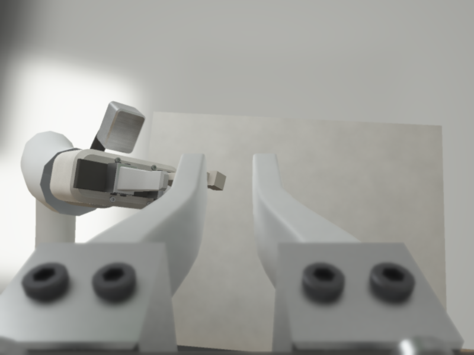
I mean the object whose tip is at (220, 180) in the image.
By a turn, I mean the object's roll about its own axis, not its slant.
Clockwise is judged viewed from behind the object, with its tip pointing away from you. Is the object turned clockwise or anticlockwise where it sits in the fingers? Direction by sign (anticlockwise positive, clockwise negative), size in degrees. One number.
11.5
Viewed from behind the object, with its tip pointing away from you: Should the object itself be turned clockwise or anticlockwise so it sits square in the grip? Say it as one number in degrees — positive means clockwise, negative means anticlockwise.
11.5
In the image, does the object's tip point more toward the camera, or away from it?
Toward
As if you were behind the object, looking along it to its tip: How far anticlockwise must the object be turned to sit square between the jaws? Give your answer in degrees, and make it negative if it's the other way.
-11.5
